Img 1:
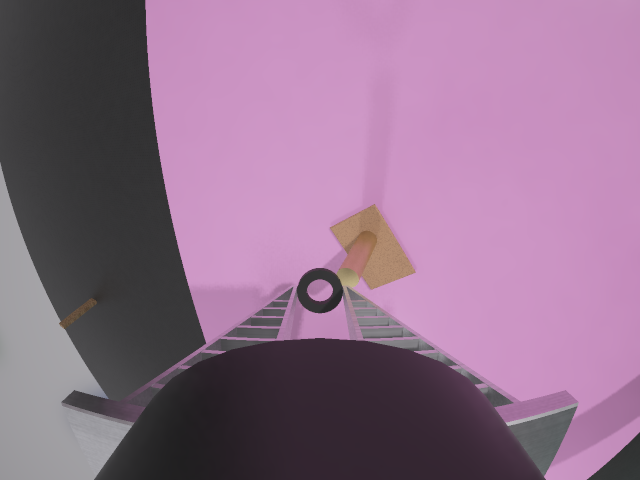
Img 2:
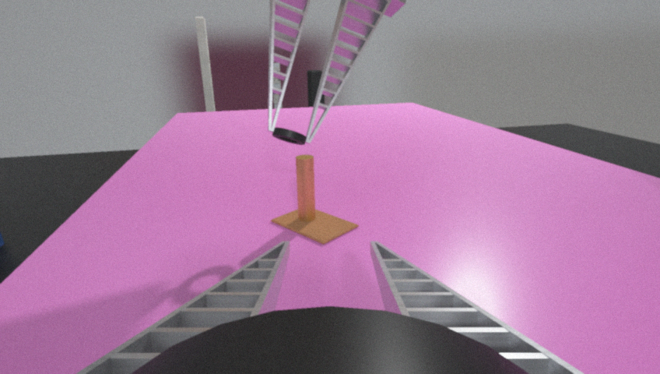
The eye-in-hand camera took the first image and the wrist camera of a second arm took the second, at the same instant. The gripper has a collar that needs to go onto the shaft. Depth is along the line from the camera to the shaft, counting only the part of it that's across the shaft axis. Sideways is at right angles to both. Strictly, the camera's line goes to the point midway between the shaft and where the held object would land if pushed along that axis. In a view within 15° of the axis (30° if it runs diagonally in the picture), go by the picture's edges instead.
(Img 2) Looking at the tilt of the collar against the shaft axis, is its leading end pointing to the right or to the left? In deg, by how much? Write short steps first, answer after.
Leading end at (288, 140)
10 mm back along its center line: (292, 125)
If it were straight, that would be at (287, 125)
The difference has a component of 4.6 px to the right
At about 1.52 px/mm, that's 4.6 / 1.52 = 3.0 mm
Its rear end leans asin(3.0 / 10) = 17° that way, so its leading end points to the left
=> 17° left

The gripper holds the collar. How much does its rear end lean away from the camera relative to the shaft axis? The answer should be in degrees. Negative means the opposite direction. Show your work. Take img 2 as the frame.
If it were straight, the collar would be seen about 78° from end-on
It's seen about 99° from end-on
Its rear end leans 99 - 78 = 21° further from the camera, so its leading end points nearer to the camera
=> 21

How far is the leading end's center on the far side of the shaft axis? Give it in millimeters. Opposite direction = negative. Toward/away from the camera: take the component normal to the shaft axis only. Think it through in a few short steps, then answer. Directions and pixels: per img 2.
Img 2: leading end at (288, 140), shaft at (304, 156)
Img 1: leading end at (319, 289), shaft at (347, 278)
Let g be the gap along the axis, d the offset away from img 2's camera, and s the offset to the right in img 2
s ≈ -10.4 mm
In img 2 it looks 11.6 mm out along the axis: 0.97 g + 0.26 d + 0.01 s = 11.6
In img 1 it looks 11.4 mm out along the axis: 0.61 g - 0.77 d - 0.2 s = 11.4
Solving: g = 12.6 mm, d = -2.1 mm
=> -2.1
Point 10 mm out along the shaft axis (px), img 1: (341, 288)
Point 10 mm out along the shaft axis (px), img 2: (304, 142)
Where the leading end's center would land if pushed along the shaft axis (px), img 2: (289, 158)
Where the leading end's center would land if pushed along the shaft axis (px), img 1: (328, 275)

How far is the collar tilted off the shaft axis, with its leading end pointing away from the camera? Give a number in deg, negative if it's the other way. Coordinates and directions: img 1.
26

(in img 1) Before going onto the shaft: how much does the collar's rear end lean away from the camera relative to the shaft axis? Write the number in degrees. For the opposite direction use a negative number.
-26
